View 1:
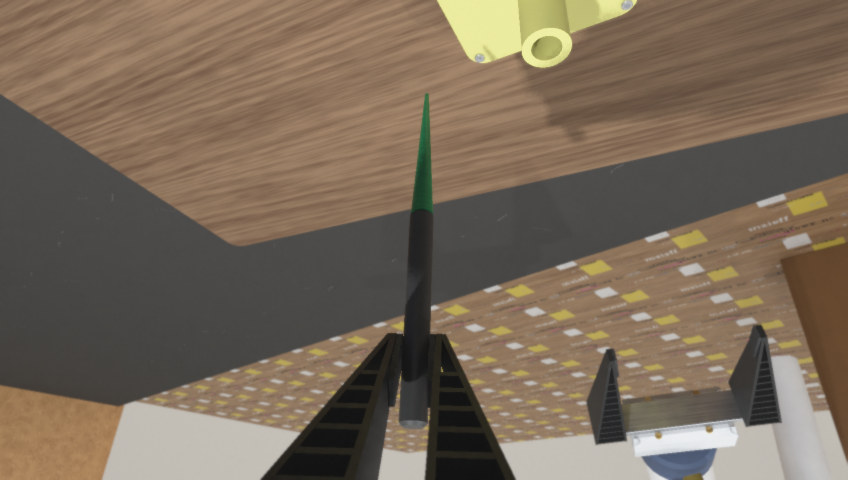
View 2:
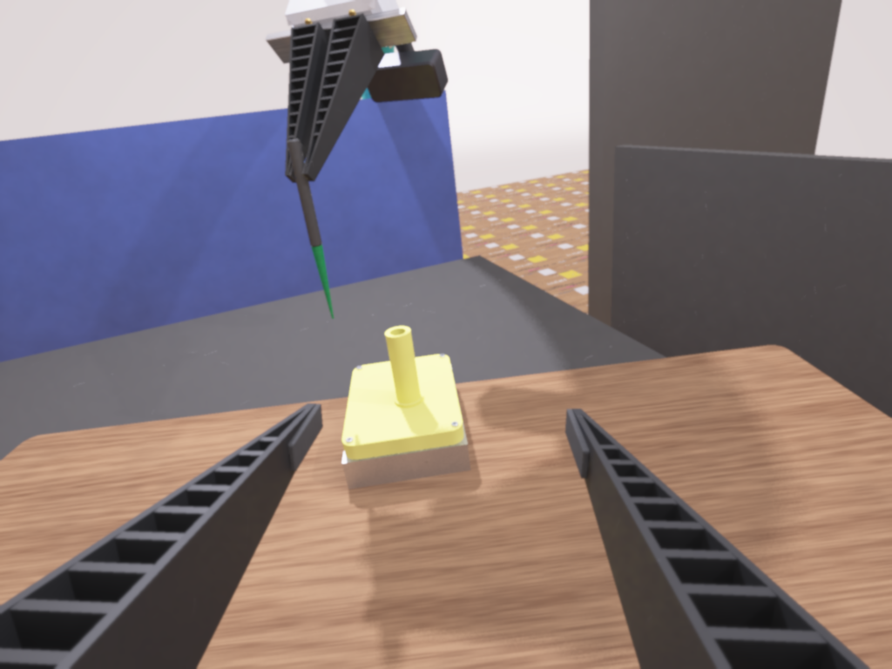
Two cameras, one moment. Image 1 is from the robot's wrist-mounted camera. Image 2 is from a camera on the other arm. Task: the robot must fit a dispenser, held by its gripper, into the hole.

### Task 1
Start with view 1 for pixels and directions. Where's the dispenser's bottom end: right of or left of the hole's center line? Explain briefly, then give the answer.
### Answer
Tip at (426, 94), hole at (546, 48)
Gap along the axis ≈ 12.8 mm
Pushed straight in, it lands at (428, 70)
Its miss has a component of 119.3 px left
Scale that way ≈ 2.71 px/mm
Offset = 119.3 / 2.71 = 44.0 mm
=> left

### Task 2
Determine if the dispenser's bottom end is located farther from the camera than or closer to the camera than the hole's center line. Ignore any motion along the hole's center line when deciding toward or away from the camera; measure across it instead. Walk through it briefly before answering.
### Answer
View 1: tip at (426, 94), hole at (546, 48)
View 2: tip at (332, 318), hole at (397, 331)
Let g be the gap along the axis, d the offset away from view 1's camera, and s the offset to the right in view 1
s ≈ -44.1 mm
In view 1 it looks 7.7 mm out along the axis: 0.66 g + 0.74 d + 0.12 s = 7.7
In view 2 it looks 16.6 mm out along the axis: 0.91 g - 0.38 d - 0.16 s = 16.6
Solving: g = 13.0 mm, d = 6.0 mm
=> farther
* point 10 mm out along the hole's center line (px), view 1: (548, 68)
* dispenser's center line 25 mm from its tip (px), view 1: (424, 147)
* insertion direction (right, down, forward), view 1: [0.03, -0.87, 0.49]
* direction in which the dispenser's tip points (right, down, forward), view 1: [0.03, -0.87, 0.49]
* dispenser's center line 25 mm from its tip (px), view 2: (325, 284)
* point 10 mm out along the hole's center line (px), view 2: (395, 318)
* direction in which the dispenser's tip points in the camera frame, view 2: [0.11, 0.91, 0.40]
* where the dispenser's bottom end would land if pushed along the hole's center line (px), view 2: (336, 334)

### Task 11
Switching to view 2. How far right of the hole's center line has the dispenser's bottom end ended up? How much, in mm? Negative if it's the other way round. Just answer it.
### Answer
-41.9

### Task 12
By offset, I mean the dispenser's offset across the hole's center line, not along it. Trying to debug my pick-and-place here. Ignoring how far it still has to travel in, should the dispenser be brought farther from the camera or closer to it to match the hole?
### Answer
Closer

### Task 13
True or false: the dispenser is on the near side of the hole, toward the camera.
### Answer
False
